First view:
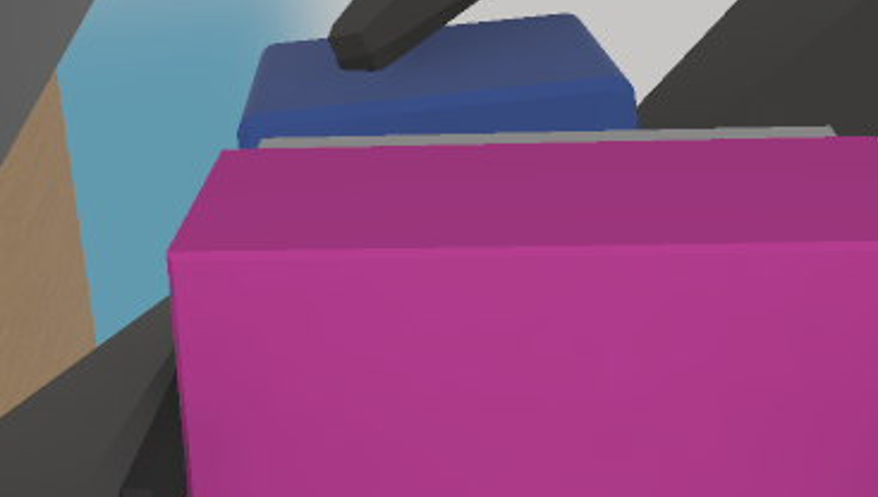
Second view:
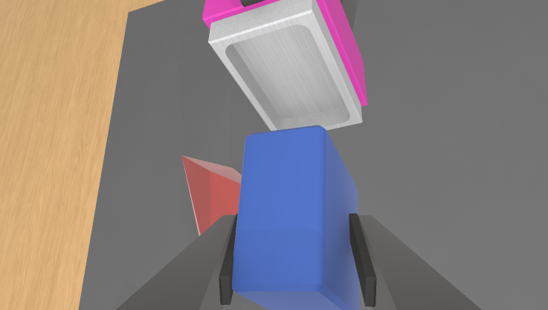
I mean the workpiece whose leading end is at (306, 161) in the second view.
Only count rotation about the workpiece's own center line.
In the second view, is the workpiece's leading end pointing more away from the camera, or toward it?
away

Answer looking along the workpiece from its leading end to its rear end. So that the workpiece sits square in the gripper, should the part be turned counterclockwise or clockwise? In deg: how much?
18° counterclockwise

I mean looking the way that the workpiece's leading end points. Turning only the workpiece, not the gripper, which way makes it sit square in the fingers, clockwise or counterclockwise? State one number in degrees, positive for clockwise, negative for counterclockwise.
18

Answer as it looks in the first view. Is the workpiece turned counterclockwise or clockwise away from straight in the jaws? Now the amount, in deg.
18° clockwise

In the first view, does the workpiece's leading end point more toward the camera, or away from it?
toward

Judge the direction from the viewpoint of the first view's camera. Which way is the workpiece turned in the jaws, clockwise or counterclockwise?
clockwise
